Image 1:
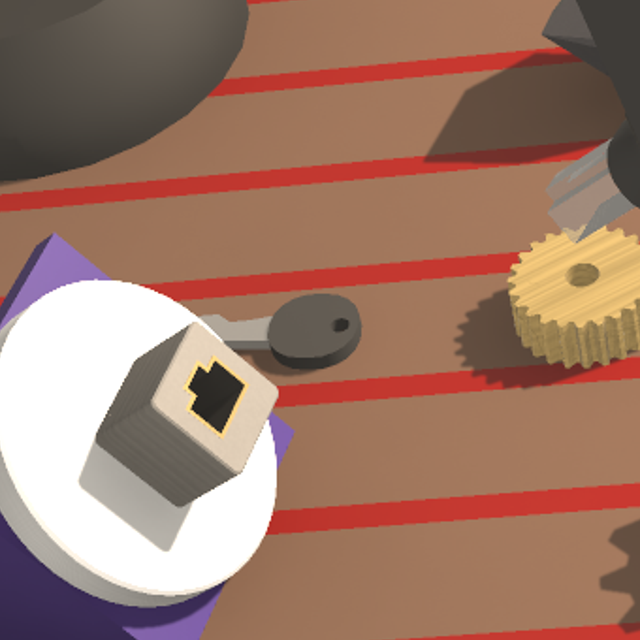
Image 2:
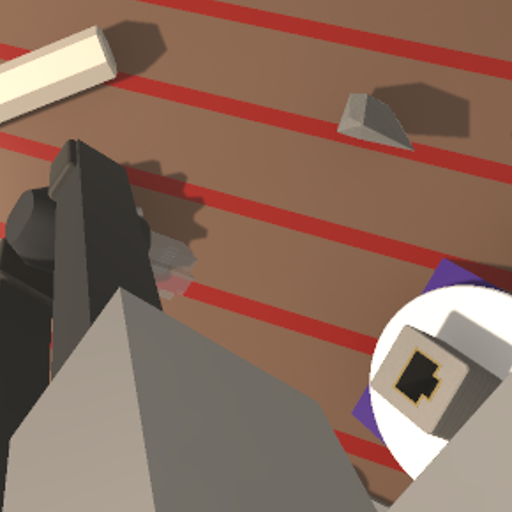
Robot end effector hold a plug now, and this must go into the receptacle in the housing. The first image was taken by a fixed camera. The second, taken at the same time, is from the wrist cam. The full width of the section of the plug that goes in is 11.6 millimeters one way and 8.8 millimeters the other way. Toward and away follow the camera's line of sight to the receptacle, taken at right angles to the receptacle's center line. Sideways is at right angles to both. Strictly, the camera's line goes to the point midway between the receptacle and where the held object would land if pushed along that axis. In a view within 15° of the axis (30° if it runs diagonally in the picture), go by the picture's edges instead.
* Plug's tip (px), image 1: (572, 209)
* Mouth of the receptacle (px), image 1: (217, 396)
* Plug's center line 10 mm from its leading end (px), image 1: (617, 180)
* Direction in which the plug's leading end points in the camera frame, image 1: [-0.67, 0.37, 0.64]
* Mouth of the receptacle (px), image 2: (416, 376)
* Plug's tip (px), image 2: (178, 271)
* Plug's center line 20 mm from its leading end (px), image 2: (109, 247)
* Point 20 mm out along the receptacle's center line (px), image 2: (373, 359)
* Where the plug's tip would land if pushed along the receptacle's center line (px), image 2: (406, 366)
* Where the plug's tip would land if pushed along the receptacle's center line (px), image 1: (232, 412)
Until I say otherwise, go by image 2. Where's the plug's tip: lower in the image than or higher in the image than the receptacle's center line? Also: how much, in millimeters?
2 mm higher
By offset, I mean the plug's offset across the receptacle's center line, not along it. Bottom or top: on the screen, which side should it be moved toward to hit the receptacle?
bottom
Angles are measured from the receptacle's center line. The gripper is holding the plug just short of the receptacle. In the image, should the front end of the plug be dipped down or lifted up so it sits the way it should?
down
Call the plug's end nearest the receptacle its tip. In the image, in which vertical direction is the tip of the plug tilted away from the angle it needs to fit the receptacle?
Up
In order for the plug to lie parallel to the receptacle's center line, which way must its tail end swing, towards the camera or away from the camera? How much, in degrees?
1 degree towards
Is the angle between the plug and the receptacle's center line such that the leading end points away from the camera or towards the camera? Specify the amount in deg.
1 degree towards
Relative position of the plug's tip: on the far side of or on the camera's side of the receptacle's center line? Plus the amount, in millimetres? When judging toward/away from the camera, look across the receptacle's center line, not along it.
4 mm to the far side
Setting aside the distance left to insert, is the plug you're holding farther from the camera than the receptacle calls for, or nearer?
Farther
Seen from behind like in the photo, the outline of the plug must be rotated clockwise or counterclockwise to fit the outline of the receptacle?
counterclockwise
